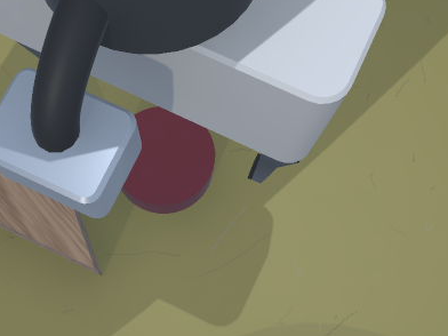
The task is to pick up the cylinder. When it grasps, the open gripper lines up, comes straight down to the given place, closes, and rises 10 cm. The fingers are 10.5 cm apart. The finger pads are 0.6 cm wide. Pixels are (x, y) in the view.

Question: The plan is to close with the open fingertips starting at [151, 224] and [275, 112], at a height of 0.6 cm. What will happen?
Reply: A finger catches its edge, and pushes it aside.
